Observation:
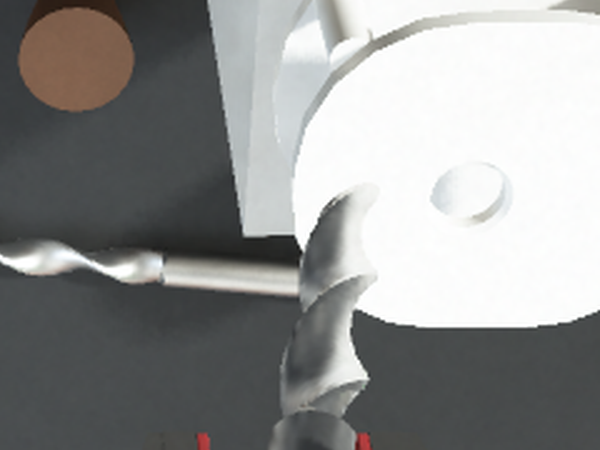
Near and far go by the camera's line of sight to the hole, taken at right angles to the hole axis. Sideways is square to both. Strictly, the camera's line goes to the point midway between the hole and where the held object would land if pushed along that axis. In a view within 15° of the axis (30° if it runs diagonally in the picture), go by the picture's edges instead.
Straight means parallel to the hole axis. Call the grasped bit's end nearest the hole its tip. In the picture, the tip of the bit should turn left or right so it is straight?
left

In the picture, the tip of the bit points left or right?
right

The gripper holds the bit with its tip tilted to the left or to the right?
The tip is tilted to the right.

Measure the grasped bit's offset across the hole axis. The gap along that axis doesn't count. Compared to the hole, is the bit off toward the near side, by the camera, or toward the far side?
Toward the near side, 9.8 mm.

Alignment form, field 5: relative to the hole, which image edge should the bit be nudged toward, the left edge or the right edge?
Right edge

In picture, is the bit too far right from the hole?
No

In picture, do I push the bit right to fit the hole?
Yes

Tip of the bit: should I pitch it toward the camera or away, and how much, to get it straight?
Toward, 9°

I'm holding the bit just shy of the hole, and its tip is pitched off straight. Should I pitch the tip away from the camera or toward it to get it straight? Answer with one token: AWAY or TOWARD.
TOWARD
